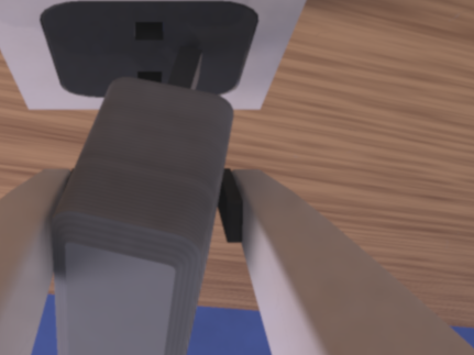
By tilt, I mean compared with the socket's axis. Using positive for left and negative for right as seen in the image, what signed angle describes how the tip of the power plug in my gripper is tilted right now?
-13°
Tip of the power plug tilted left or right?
Right
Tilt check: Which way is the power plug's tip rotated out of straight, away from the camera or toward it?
The tip is rotated 29° away from the camera.
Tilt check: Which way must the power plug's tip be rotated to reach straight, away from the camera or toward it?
The tip must be rotated 29° toward the camera.
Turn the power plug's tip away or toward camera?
toward
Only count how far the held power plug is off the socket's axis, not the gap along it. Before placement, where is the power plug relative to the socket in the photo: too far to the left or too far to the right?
It's too far to the right.
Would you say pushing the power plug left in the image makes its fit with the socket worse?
No
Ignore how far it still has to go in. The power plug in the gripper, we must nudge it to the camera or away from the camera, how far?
To the camera, 7.3 mm.
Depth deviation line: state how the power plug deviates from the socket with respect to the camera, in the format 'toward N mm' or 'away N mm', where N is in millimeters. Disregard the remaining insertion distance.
away 7.3 mm
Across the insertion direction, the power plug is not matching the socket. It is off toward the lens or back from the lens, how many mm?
Back from the lens, 7.3 mm.
